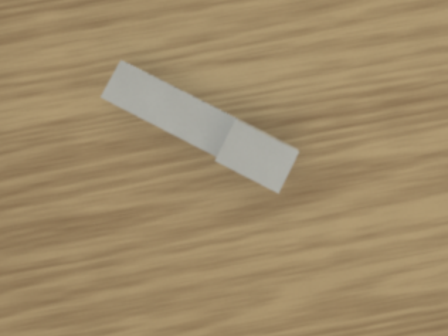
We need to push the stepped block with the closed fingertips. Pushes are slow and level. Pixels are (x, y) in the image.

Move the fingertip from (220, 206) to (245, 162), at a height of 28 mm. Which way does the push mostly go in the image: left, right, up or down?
up

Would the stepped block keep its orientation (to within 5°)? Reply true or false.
false
